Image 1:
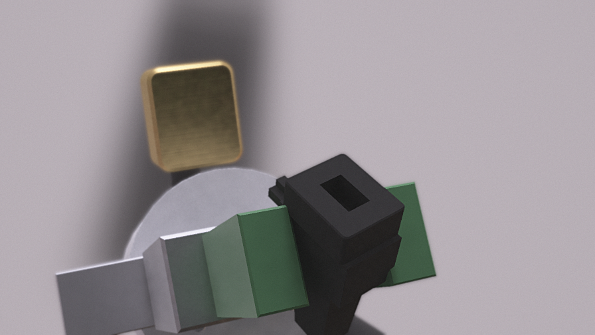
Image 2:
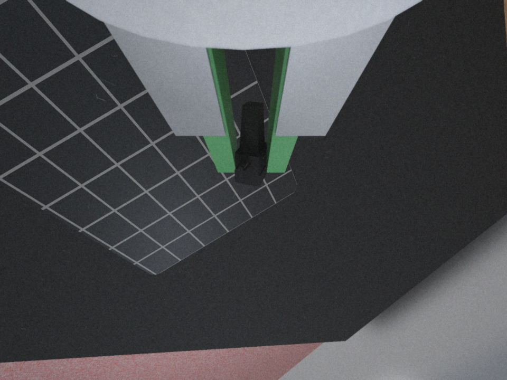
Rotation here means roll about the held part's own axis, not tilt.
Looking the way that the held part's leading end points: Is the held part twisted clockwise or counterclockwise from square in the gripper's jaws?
clockwise
